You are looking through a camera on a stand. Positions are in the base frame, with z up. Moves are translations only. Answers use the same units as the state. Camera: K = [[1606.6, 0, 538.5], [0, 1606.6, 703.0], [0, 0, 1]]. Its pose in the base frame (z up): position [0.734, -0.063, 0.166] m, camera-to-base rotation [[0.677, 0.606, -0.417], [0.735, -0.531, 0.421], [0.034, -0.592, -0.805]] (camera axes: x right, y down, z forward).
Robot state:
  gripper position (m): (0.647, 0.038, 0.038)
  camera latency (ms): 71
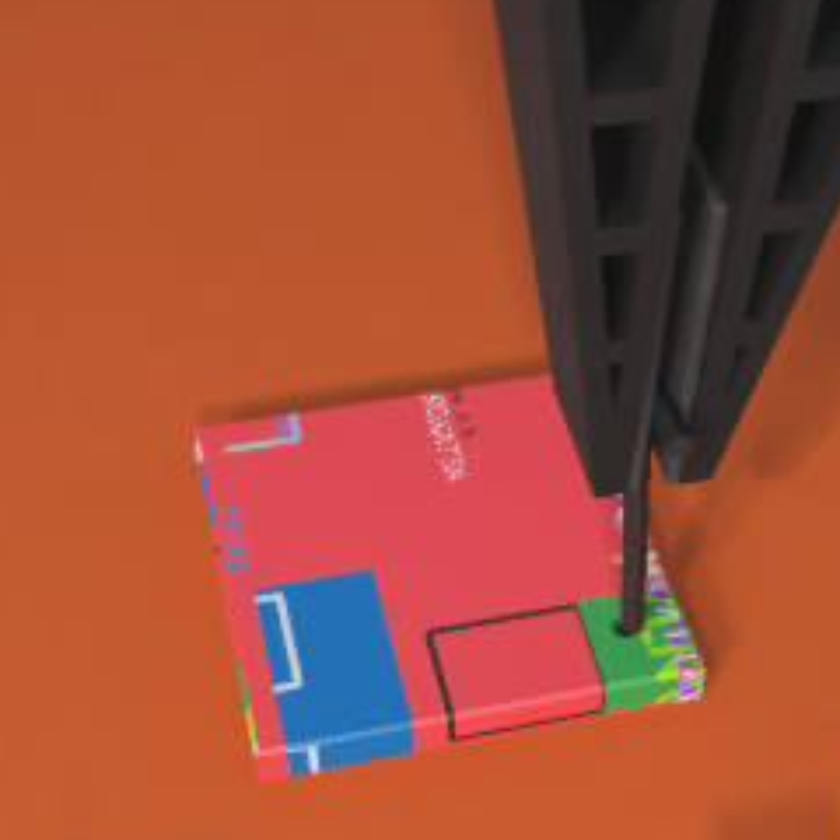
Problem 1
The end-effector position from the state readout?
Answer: (0.647, 0.038, 0.038)
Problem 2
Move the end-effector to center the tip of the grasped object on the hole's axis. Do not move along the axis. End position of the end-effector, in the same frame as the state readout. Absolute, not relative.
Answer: (0.645, 0.039, 0.038)
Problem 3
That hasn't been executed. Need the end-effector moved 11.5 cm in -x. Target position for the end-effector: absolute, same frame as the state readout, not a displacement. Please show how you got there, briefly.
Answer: Now at (0.647, 0.038, 0.038)
Move by (-0.115, 0.000, 0.000)
x: 0.647 - 0.115 = 0.532
y: 0.038 + 0.000 = 0.038
z: 0.038 + 0.000 = 0.038
So: (0.532, 0.038, 0.038)
